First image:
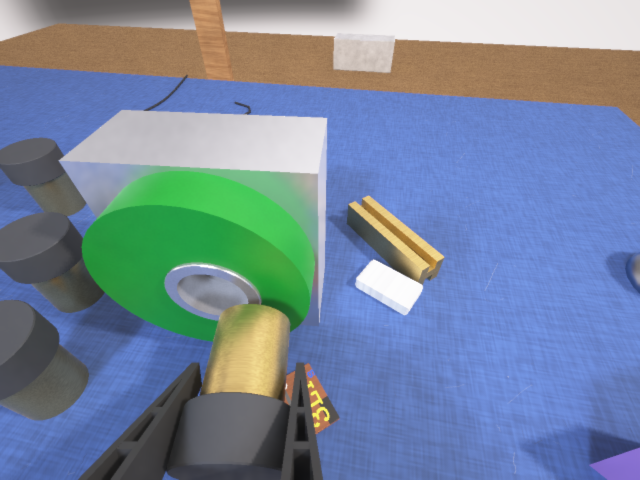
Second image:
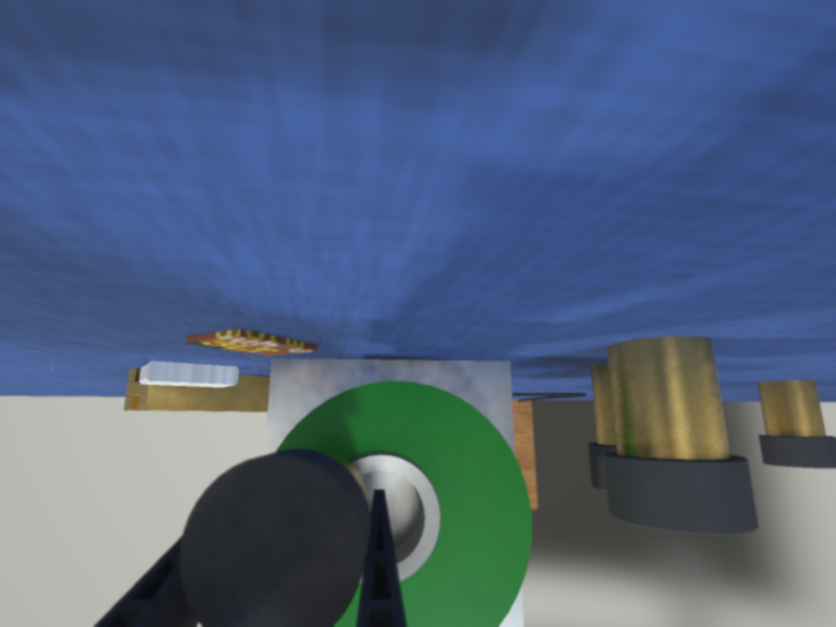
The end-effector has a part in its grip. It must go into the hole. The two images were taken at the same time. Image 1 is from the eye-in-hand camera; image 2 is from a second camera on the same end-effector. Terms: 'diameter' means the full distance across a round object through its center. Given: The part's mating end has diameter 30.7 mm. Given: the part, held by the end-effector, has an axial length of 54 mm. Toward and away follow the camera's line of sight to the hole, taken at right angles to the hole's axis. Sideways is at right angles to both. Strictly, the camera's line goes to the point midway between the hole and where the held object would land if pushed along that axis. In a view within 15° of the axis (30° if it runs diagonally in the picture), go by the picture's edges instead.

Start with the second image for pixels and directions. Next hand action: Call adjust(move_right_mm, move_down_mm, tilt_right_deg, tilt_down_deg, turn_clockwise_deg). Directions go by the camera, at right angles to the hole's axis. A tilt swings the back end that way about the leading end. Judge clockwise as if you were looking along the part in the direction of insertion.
adjust(19.7, 6.8, 5, 0, 0)
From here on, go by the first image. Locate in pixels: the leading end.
[255, 323]
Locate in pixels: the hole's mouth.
[213, 296]
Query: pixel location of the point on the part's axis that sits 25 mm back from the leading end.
[245, 382]
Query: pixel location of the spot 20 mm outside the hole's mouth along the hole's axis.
[196, 338]
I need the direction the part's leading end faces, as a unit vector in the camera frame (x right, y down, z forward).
[0.00, -0.71, 0.71]
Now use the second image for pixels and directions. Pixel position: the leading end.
[320, 502]
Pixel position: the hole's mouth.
[380, 518]
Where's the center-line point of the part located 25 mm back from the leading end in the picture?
[303, 519]
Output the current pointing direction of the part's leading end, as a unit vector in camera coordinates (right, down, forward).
[0.00, 0.22, 0.98]
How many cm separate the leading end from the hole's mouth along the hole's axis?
0.8 cm
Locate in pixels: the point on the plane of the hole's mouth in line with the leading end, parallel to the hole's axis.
[322, 498]
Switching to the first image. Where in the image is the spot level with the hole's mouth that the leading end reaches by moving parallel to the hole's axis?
[259, 308]
